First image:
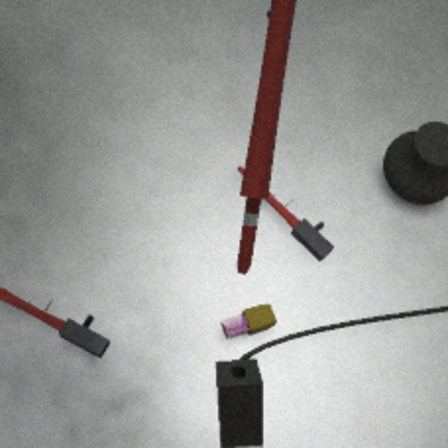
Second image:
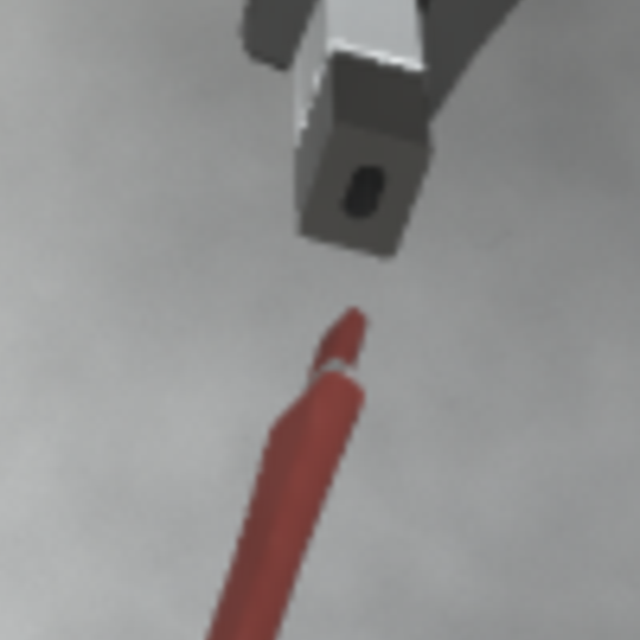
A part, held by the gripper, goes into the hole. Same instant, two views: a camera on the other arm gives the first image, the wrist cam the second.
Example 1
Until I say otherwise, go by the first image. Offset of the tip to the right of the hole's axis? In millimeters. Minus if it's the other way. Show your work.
Tip at [242, 272], hole at [238, 371]
Gap along the axis ≈ 16.8 mm
Pushed straight in, it lands at [245, 368]
Its miss has a component of 7.0 px to the right
Scale that way ≈ 5.82 px/mm
Offset = 7.0 / 5.82 = 1.2 mm
Answer: +1.2
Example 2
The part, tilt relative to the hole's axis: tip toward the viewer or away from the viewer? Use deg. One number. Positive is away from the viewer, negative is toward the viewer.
-6
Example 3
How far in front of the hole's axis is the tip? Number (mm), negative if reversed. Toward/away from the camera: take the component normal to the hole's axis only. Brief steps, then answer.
The first image: tip at [242, 272], hole at [238, 371]
The second image: tip at [348, 321], hole at [364, 192]
Let g be the gap along the axis, d the offset away from the first image's camera, and s the offset to the right in the first image
s ≈ 1.2 mm
In the first image it looks 15.5 mm out along the axis: 0.89 g + 0.46 d = 15.5
In the second image it looks 8.4 mm out along the axis: 0.47 g + 0.79 d - 0.39 s = 8.4
Solving: g = 16.8 mm, d = 1.2 mm
Answer: -1.2
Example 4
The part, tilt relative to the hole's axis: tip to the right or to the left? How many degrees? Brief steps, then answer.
Tip at [242, 272]
30 mm back along its center line: [276, 48]
If it were straight, that would be at [237, 43]
The difference has a component of 40.6 px to the right
At about 7.64 px/mm, that's 40.6 / 7.64 = 5.3 mm
Its rear end leans asin(5.3 / 30) = 10° that way, so its tip points to the left
Answer: 10° left
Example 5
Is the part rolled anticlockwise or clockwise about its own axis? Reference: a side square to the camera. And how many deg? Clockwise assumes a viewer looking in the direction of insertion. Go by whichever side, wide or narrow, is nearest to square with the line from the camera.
Unclear from this view: probably between 41° clockwise and 4° clockwise. A closer look or another angle would help.
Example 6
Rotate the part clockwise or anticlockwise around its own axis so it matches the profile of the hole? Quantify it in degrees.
Unclear from this view: probably between 2° anticlockwise and 32° anticlockwise. I'd look again from closer, or from another side.
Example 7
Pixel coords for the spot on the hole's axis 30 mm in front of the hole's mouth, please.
[232, 184]
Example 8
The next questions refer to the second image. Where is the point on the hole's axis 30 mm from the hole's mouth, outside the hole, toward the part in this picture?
[379, 421]
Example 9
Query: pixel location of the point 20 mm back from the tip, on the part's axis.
[289, 495]
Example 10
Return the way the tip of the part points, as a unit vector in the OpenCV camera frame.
[0.22, -0.56, 0.80]
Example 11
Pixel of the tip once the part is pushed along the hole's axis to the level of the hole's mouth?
[342, 201]
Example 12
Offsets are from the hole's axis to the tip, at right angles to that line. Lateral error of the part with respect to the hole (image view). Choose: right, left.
Left
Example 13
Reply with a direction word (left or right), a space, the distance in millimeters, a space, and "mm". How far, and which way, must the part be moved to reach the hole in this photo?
right 1.6 mm
